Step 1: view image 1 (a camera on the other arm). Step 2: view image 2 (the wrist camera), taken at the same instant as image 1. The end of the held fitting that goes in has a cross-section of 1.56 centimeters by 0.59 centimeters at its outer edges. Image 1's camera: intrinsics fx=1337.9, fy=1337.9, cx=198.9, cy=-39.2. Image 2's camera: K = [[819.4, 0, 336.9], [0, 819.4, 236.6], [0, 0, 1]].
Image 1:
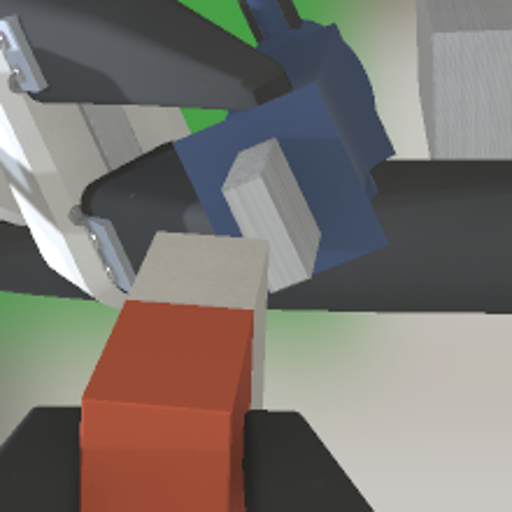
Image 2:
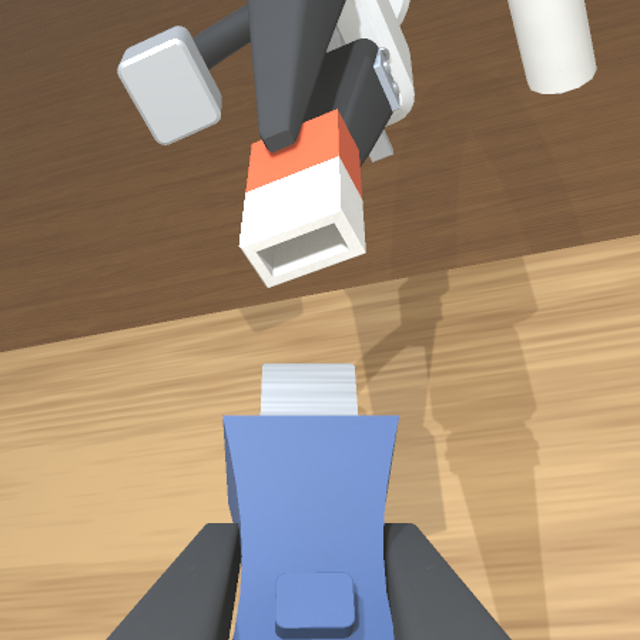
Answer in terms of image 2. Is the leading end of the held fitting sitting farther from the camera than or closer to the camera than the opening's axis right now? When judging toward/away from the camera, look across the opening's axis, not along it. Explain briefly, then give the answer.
Image 2: tip at x=308, y=374, opening at x=302, y=250
Image 1: tip at x=265, y=235, opening at x=210, y=329
Let g be the gap along the axis, d the offset away from image 2's camera, and s the offset to the right in image 2
s ≈ 1.5 mm
In image 2 it looks 21.2 mm out along the axis: 0.63 g + 0.78 d - 0.01 s = 21.2
In image 1 it looks 3.6 mm across the axis (right is positive): 0.77 d + 0.64 s = 3.6
Solving: g = 29.4 mm, d = 3.4 mm
Final answer: Farther

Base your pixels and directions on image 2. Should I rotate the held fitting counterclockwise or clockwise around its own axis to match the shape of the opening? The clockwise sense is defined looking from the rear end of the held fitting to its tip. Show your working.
Across its tip, its midline runs from x=265, y=374 to x=351, y=374
Matched to the opening, that would run from x=269, y=386 to x=347, y=361
So it's rolled about 27° clockwise
Final answer: Counterclockwise

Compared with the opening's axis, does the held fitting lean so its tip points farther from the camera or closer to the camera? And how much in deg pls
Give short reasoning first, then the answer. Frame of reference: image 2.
If it were straight, the held fitting would be seen about 47° from end-on
It's seen about 49° from end-on
Its rear end leans 49 - 47 = 2° farther from the camera, so its tip points closer to the camera
Final answer: 2° closer

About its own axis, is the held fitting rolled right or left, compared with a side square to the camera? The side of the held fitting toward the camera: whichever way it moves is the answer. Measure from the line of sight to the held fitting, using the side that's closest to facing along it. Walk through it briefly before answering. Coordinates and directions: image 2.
Across its tip, its midline runs from x=265, y=374 to x=351, y=374
Square to the camera, that would run from x=265, y=375 to x=351, y=373
So it's rolled about 2° right
Final answer: Right
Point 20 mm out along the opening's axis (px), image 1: x=229, y=261
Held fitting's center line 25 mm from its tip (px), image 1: x=285, y=177
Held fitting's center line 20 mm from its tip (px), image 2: x=309, y=474
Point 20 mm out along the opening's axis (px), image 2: x=300, y=320
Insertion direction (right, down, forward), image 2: [-0.02, -0.61, 0.79]
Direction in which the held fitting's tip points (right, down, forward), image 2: [-0.04, -0.64, 0.77]
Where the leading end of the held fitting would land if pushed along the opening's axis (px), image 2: x=310, y=264
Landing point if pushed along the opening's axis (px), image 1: x=244, y=330

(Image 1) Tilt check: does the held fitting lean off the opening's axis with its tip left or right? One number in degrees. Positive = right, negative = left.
-2

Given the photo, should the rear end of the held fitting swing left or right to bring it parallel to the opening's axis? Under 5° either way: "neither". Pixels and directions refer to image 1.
neither
